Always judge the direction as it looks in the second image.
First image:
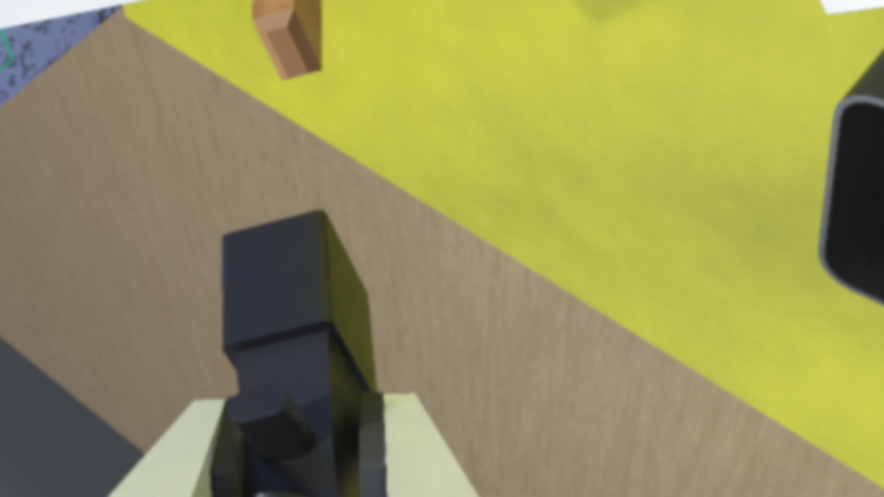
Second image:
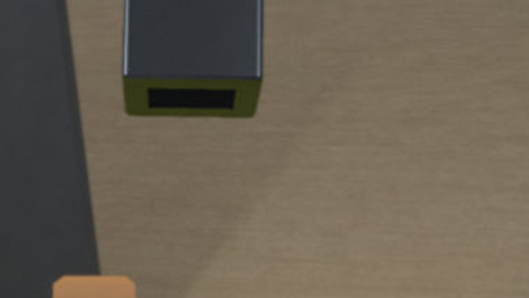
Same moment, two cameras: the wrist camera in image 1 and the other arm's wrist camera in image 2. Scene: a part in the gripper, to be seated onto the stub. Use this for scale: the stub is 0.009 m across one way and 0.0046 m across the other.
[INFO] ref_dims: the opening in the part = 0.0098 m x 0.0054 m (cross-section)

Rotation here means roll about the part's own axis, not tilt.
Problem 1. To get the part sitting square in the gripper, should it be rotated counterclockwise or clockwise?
counterclockwise
